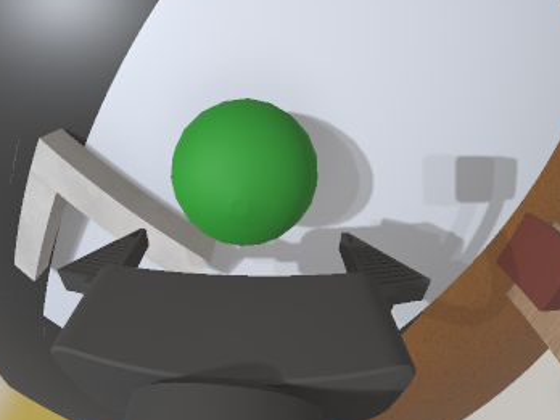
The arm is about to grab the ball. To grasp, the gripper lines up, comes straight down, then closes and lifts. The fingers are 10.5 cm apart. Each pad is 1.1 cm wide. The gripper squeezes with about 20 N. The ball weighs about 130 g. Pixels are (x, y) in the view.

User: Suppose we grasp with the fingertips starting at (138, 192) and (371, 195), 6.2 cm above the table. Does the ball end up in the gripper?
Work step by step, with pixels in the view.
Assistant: Way in: clear.
The fingers overlap it by 1.1 cm from their tips.
They meet a corner or a slope.
That's too steep for friction to hold.
Answer: No
